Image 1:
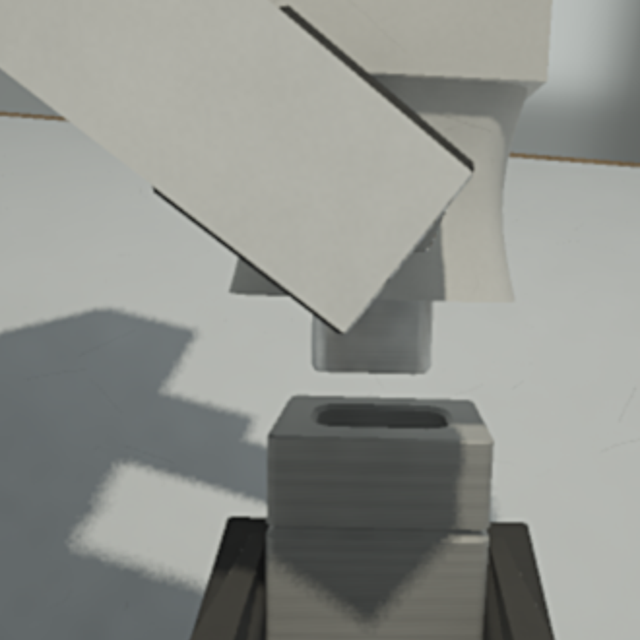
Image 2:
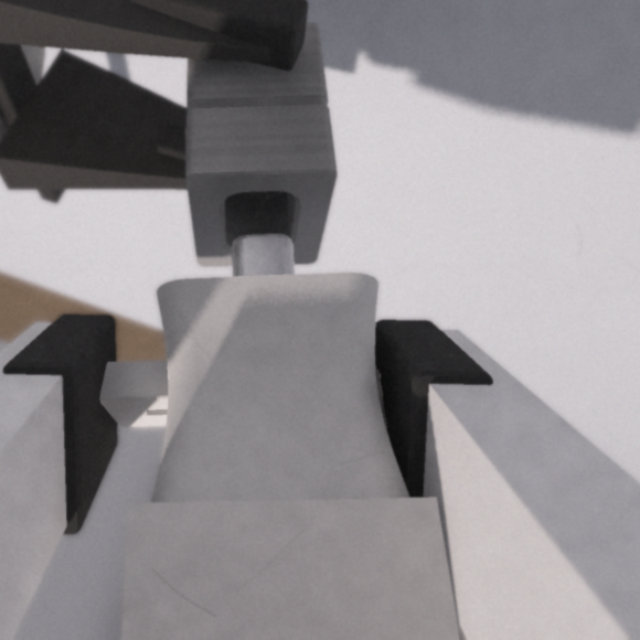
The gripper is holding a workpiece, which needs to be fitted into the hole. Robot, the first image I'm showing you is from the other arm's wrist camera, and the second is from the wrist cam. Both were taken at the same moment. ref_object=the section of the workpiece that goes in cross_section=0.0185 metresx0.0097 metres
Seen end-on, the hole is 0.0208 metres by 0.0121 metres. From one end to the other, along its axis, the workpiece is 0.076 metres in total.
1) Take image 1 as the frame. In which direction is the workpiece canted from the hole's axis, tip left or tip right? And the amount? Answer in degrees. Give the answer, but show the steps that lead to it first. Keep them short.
Tip at (371,367)
50 mm back along its center line: (380,32)
If it were straight, that would be at (380,32)
The difference has a component of 0.0 px right
At about 6.84 px/mm, that's 0.0 / 6.84 = 0.0 mm
Its tail end leans asin(0.0 / 50) = 0° that way
Final answer: 0°

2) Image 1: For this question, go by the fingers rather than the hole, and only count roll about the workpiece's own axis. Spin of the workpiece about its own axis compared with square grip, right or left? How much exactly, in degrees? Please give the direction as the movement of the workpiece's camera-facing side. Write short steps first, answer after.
Across its tip, its midline runs from (315,366) to (426,368)
Square in the fingers, that would run from (315,366) to (426,369)
So it's rolled about 1° right
Final answer: right, 1°

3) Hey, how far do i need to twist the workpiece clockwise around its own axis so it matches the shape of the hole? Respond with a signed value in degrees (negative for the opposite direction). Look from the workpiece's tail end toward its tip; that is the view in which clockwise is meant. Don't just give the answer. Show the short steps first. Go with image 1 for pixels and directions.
Across its tip, its midline runs from (315,366) to (426,368)
Matched to the hole, that would run from (315,365) to (426,369)
So it's rolled about 2° counterclockwise
Final answer: +2
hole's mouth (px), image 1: (382,415)
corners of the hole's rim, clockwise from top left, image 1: (320,403), (443,406), (450,428), (312,424)
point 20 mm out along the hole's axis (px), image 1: (386,290)
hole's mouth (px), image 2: (259,225)
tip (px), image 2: (261,259)
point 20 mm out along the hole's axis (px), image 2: (264,332)
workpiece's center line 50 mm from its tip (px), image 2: (280,598)
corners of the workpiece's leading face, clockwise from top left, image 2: (232,235), (291,233), (287,280), (236,282)
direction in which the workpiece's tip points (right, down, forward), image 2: [-0.01, -0.88, 0.48]
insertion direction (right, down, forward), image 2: [-0.01, -0.88, 0.48]
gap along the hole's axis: 7.7 mm
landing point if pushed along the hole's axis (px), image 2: (259,220)
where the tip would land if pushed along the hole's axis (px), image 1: (369,414)
